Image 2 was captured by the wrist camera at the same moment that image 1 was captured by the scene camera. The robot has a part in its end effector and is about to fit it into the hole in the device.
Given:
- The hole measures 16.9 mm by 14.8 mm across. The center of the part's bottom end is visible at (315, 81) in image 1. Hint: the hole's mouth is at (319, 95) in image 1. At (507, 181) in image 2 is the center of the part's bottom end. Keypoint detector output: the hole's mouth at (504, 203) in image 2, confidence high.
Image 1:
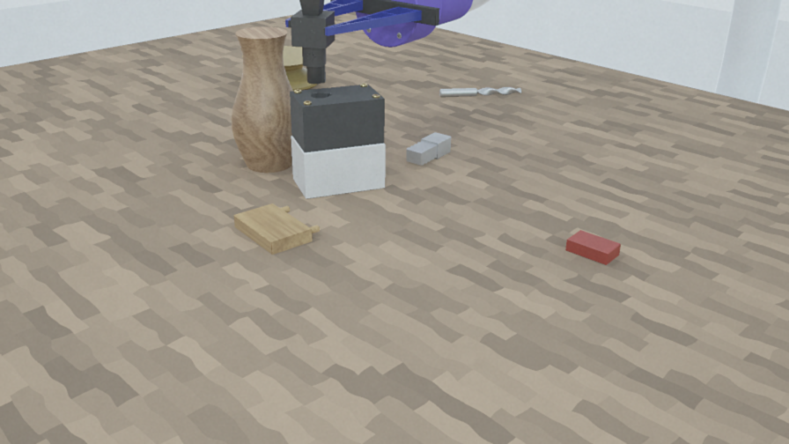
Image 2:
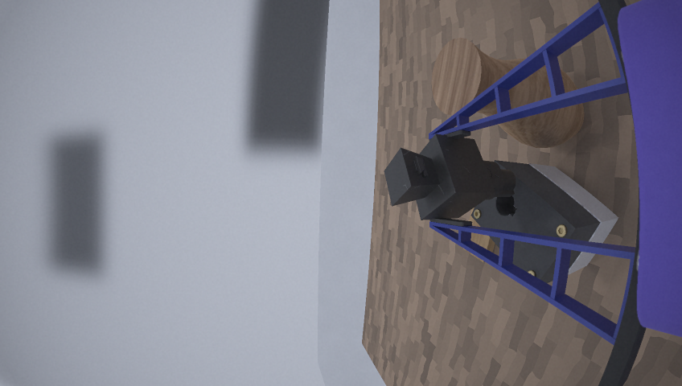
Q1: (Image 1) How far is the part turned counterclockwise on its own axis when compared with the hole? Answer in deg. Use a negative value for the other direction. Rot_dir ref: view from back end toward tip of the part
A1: -30.4
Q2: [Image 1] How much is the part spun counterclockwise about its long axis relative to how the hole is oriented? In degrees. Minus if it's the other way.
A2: -30.4
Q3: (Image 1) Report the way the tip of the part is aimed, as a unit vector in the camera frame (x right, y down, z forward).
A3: [-0.01, 0.89, 0.45]
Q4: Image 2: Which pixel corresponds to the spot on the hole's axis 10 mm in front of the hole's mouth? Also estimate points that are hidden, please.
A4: (493, 203)
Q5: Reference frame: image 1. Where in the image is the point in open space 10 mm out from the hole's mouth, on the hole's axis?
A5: (319, 83)
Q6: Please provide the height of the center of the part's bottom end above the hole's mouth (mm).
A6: 6.8
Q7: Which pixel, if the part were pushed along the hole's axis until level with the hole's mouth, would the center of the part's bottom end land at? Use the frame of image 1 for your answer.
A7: (315, 90)
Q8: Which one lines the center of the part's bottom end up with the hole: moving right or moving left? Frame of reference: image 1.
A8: Right
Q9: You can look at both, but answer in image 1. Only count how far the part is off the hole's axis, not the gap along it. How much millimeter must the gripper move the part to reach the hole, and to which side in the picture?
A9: 3.6 mm to the right
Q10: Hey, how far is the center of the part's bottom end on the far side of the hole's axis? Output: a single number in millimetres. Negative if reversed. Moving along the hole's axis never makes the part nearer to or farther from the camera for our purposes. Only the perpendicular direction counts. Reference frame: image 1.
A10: 14.3
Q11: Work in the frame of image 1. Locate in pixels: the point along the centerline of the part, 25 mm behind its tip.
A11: (314, 51)
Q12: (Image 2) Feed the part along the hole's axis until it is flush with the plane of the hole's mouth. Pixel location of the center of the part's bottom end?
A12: (514, 181)
